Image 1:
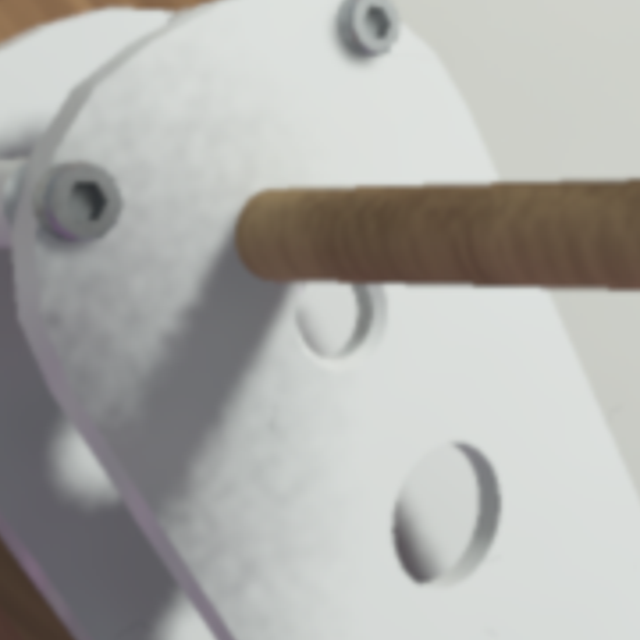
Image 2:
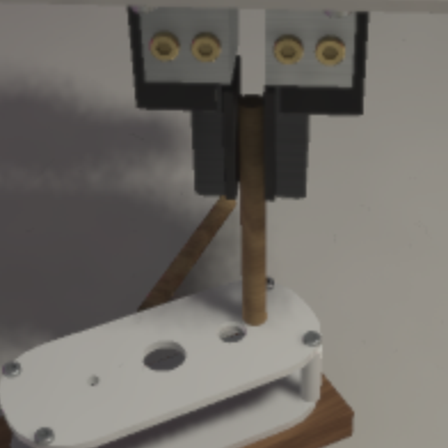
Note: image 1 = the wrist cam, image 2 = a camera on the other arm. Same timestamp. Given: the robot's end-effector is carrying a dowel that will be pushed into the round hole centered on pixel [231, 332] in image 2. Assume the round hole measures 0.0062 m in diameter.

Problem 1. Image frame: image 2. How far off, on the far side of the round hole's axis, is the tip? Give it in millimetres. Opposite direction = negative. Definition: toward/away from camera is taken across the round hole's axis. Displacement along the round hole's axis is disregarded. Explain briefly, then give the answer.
Image 2: tip at (254, 318), round hole at (231, 332)
Image 1: tip at (275, 234), round hole at (343, 314)
Let g be the gap along the axis, d the offset away from image 2's camera, and s the offset to the right in image 2
s ≈ 5.8 mm
In image 2 it looks 3.2 mm out along the axis: 0.75 g + 0.67 d - 0.01 s = 3.2
In image 1 it looks -4.3 mm out along the axis: 0.64 g - 0.75 d - 0.14 s = -4.3
Solving: g = 0.1 mm, d = 4.7 mm
=> 4.7

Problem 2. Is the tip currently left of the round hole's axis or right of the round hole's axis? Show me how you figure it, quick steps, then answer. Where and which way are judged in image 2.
Tip at (254, 318), round hole at (231, 332)
Gap along the axis ≈ 0.2 mm
Pushed straight in, it lands at (254, 318)
Its miss has a component of 23.8 px right
Scale that way ≈ 4.12 px/mm
Offset = 23.8 / 4.12 = 5.8 mm
=> Right
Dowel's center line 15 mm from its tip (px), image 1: (447, 234)
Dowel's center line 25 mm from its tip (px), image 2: (253, 235)
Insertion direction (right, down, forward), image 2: [0.01, 0.77, 0.63]
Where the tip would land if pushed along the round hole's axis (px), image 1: (274, 234)

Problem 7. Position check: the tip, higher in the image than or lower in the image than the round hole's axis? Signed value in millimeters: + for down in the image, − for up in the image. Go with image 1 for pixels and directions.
-5.0
